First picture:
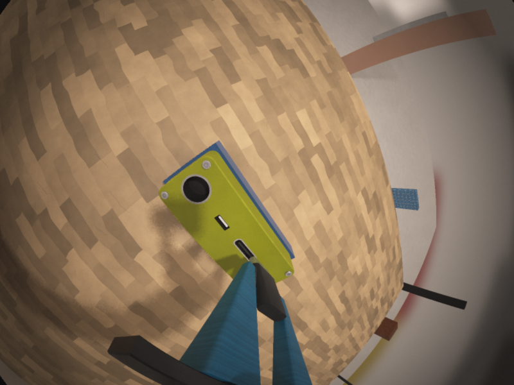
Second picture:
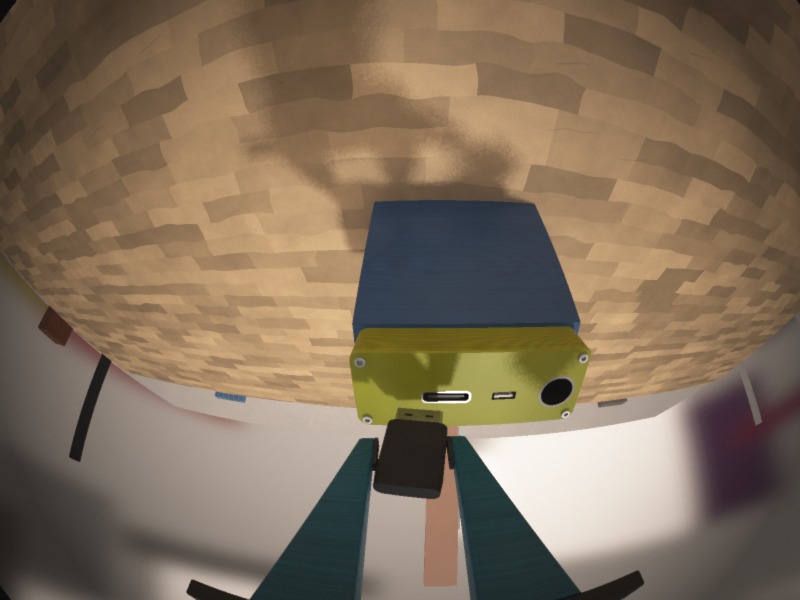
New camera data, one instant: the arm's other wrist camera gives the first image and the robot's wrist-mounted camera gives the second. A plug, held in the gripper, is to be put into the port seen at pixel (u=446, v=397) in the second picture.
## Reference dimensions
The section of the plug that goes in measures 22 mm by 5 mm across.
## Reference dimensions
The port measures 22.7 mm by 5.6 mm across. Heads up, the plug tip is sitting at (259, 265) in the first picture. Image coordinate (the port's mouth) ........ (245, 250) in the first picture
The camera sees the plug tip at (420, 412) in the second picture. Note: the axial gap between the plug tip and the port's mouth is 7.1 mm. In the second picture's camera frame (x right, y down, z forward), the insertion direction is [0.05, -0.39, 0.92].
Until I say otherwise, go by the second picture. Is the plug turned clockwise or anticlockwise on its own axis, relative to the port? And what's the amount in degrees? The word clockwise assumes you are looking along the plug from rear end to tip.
0°
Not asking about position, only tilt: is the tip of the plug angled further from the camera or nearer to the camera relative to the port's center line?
nearer
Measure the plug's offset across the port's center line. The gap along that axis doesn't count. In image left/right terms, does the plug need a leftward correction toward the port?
No
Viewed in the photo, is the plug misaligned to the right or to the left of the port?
Left
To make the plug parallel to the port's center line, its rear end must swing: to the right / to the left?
right
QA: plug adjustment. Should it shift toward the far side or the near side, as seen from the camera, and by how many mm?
Near side, 3.1 mm
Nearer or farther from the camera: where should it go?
nearer
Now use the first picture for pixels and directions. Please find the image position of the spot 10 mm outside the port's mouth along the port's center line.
(245, 259)
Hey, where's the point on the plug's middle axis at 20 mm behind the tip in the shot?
(264, 285)
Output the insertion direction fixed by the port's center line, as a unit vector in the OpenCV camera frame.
[-0.07, -0.37, 0.93]
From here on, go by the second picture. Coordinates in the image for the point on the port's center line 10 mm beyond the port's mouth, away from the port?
(447, 411)
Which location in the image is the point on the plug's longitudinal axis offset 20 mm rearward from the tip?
(414, 445)
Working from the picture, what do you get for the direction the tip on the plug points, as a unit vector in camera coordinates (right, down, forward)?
[0.15, -0.47, 0.87]
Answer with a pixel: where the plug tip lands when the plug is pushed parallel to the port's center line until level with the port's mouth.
(420, 402)
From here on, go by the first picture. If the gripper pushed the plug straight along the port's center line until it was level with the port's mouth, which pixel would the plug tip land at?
(258, 259)
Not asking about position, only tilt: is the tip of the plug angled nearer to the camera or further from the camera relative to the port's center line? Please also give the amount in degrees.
2° nearer
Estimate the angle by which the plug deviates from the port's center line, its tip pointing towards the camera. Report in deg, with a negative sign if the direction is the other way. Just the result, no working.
2
